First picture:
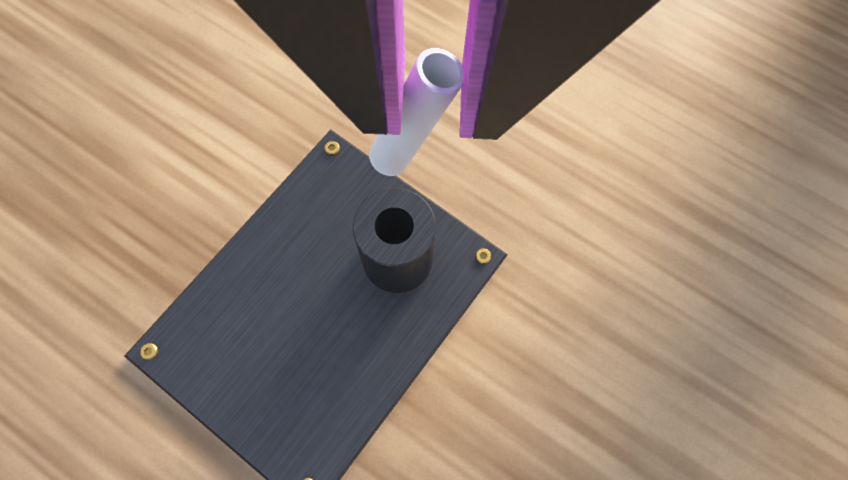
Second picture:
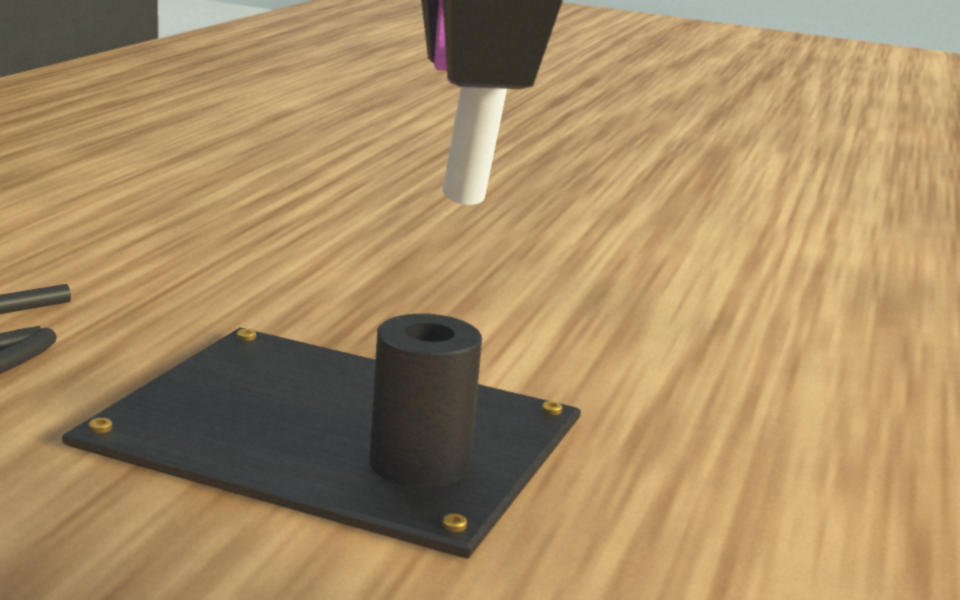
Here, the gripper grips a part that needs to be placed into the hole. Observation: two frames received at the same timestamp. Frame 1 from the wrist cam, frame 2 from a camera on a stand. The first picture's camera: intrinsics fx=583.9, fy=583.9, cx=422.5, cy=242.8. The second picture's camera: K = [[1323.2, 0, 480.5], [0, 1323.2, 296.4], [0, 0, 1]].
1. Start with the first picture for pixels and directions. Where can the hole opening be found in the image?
(394, 225)
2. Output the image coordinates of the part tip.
(389, 157)
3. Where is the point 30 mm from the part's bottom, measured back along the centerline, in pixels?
(437, 76)
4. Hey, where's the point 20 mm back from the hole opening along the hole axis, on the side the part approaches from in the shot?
(390, 195)
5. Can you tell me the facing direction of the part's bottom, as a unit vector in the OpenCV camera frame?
[-0.31, 0.30, 0.90]
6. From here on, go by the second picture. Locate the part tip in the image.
(463, 192)
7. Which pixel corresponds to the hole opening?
(429, 332)
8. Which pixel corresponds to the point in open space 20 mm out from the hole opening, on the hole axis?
(437, 237)
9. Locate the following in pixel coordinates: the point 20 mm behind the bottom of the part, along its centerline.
(480, 102)
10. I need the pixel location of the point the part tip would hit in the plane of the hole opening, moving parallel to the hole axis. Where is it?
(452, 331)
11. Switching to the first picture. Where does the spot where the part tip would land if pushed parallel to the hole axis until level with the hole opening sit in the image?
(394, 208)
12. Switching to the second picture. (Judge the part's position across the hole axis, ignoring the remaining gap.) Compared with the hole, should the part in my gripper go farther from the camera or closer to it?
It should go closer to the camera.
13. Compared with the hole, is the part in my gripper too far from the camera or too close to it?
It's too far from the camera.
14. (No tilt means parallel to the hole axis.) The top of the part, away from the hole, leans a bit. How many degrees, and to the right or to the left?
5° to the right
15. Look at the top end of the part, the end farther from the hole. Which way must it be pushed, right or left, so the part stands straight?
Left
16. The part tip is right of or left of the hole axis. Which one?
right
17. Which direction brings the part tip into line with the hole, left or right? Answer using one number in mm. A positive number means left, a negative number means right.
+4.4
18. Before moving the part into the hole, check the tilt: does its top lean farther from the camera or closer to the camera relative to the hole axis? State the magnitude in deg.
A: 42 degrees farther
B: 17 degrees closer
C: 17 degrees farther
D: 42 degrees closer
B
